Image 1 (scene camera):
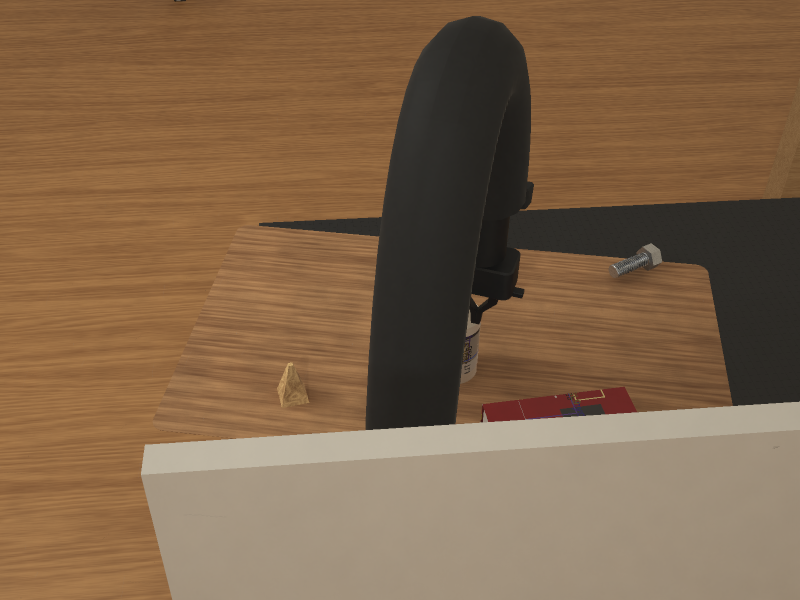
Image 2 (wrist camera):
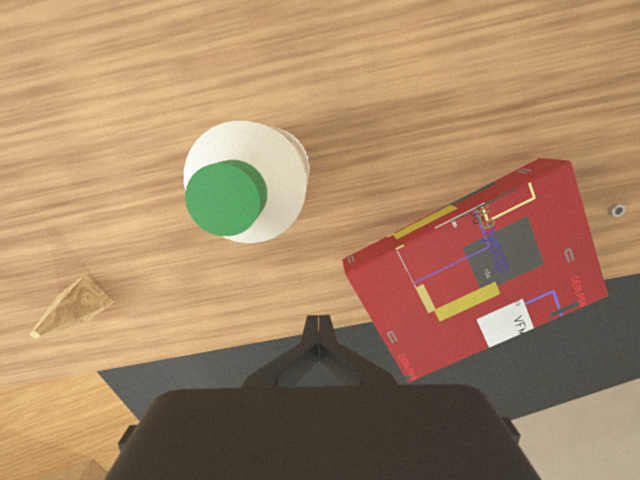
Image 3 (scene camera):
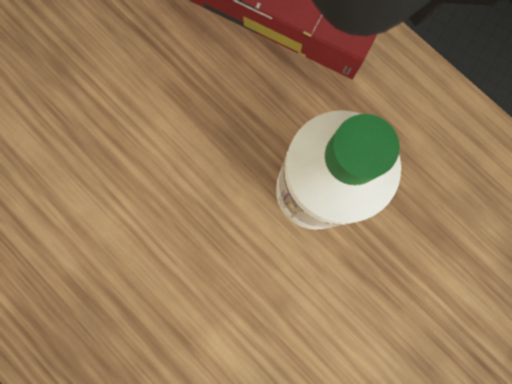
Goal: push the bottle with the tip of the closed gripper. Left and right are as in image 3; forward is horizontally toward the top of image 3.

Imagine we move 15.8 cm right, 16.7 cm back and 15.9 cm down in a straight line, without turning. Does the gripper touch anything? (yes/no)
yes
